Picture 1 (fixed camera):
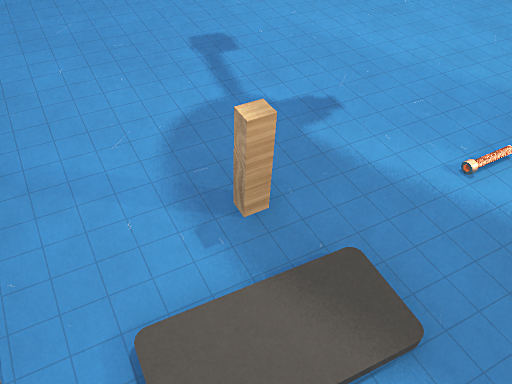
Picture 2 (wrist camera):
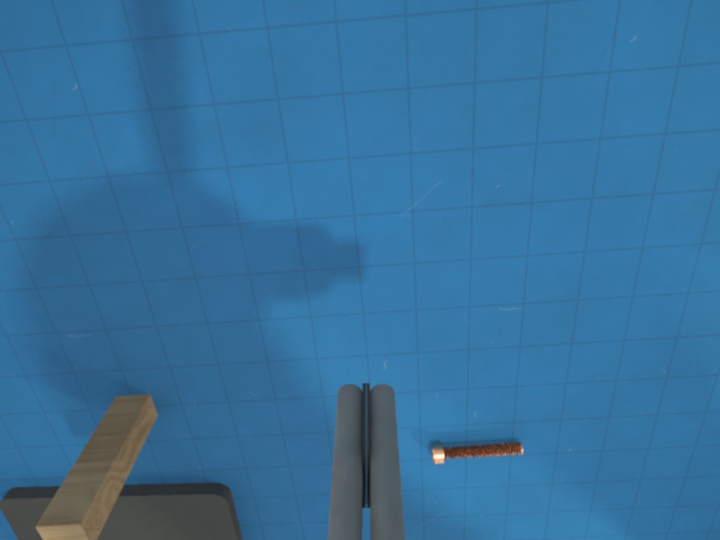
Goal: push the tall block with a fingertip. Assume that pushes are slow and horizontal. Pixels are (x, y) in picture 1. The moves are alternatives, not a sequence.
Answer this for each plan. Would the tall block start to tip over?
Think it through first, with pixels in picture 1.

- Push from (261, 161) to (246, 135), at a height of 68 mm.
Center of mass: (253, 162)
The push is 68 mm up, and the edge of the base is 10 mm past the center of mass.
Tipping takes table friction over about 0.1, and most tables have more.
Answer: Yes.

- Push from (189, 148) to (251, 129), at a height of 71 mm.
Center of mass: (253, 162)
The push is 71 mm up, and the edge of the base is 11 mm past the center of mass.
Tipping takes table friction over about 0.2, and most tables have more.
Answer: Yes.
